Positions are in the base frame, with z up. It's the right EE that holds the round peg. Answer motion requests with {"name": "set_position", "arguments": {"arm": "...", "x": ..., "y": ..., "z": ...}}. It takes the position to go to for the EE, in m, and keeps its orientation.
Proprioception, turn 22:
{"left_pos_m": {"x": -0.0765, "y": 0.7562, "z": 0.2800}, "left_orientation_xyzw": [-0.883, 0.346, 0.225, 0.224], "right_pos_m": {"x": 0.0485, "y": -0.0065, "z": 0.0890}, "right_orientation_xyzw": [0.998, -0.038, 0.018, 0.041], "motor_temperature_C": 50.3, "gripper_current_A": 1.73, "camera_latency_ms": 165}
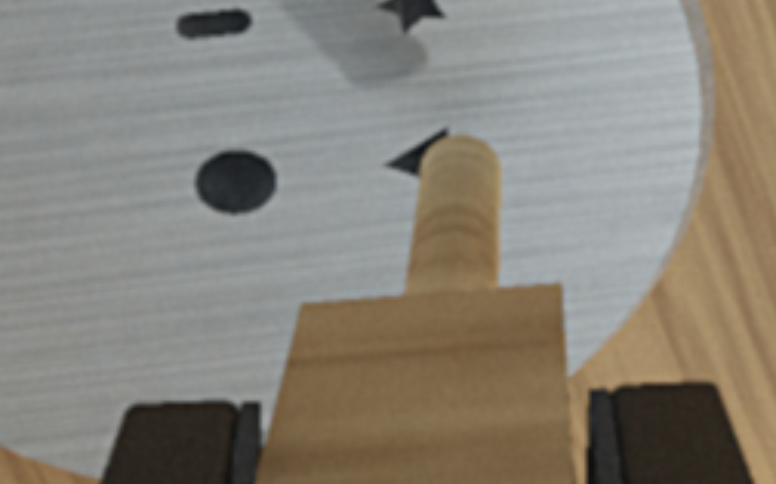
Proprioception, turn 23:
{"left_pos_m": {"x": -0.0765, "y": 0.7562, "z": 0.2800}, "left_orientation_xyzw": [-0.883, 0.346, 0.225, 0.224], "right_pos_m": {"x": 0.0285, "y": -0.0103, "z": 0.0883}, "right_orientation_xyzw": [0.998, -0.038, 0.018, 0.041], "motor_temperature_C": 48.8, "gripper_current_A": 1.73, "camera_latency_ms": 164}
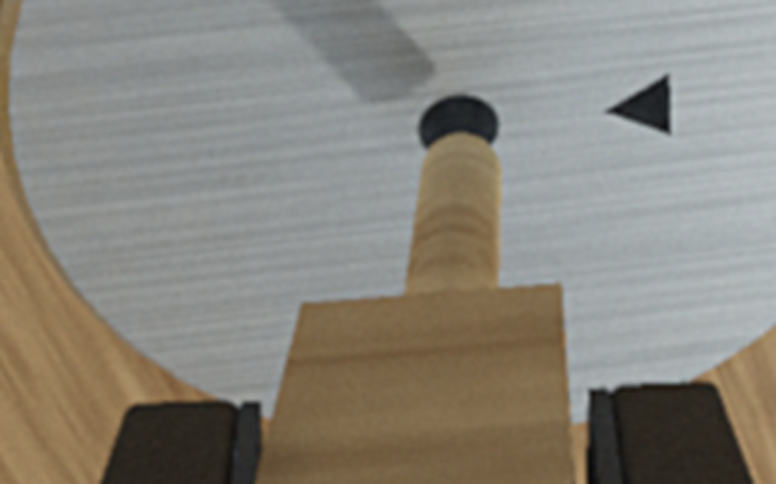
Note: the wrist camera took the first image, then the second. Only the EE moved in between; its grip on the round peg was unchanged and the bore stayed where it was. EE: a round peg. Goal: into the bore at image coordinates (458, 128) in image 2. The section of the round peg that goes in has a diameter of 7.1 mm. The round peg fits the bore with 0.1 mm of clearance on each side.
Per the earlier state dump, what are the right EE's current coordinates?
{"x": 0.0285, "y": -0.0103, "z": 0.0883}

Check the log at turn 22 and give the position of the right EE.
{"x": 0.0485, "y": -0.0065, "z": 0.0890}

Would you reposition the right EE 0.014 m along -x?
{"name": "set_position", "arguments": {"arm": "right", "x": 0.0145, "y": -0.0103, "z": 0.0883}}
